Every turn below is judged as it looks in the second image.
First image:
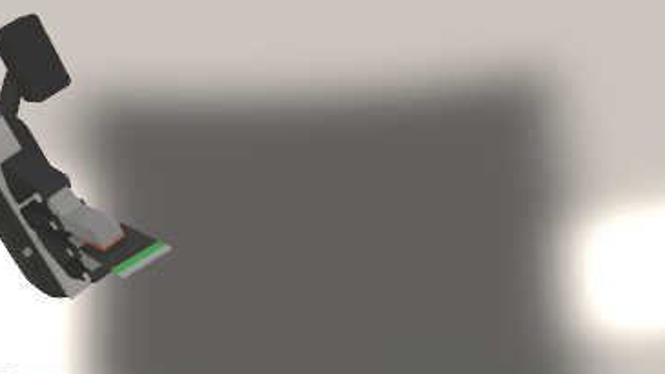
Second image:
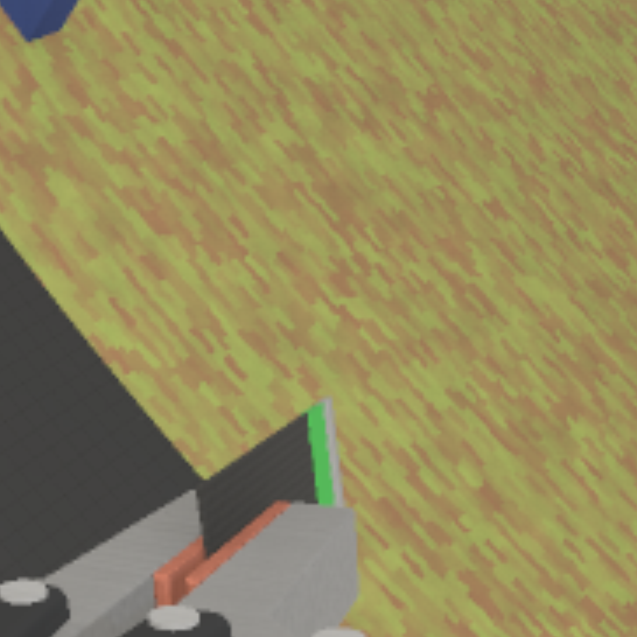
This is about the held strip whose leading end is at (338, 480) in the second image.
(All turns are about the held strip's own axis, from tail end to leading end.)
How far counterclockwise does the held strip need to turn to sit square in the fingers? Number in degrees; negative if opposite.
-6
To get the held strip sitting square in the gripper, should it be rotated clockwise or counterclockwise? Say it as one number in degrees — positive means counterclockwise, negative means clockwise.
-6
